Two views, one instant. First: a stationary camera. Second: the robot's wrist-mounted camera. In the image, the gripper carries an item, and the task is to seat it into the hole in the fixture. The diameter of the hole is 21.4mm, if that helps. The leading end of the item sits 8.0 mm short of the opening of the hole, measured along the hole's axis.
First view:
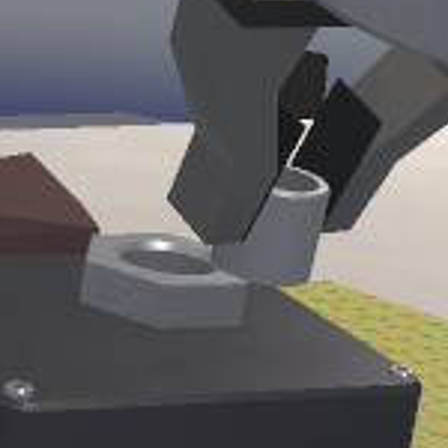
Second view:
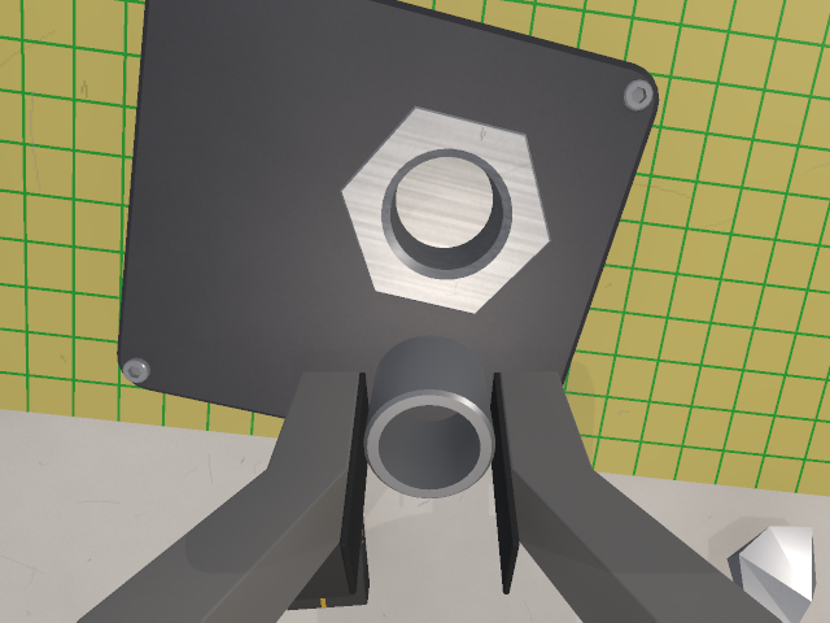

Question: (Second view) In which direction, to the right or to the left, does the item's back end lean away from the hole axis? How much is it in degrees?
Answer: 0.3° left
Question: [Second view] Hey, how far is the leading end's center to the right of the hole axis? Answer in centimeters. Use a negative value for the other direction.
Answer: -0.4
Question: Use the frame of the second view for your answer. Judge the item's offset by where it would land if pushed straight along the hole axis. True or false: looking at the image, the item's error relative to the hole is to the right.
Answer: False
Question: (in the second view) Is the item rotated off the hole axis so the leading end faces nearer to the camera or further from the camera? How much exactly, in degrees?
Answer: 4.7° nearer
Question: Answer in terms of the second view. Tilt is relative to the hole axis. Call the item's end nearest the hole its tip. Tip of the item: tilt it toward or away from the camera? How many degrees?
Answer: Away, 4.7°
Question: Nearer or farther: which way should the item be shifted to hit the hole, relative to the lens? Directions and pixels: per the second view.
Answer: Nearer
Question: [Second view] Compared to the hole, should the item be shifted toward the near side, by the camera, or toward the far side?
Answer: Toward the near side, 31 mm.
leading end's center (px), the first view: x=259, y=266
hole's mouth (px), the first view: x=168, y=257
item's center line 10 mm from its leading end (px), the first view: x=270, y=221
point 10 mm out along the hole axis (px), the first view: x=174, y=213
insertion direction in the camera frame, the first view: [-0.13, 0.94, 0.32]
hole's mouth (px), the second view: x=446, y=216
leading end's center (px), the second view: x=429, y=385
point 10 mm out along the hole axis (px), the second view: x=448, y=226
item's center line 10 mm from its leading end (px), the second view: x=429, y=414
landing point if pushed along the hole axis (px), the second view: x=429, y=367
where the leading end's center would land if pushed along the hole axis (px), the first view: x=253, y=302
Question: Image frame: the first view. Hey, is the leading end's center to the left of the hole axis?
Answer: no
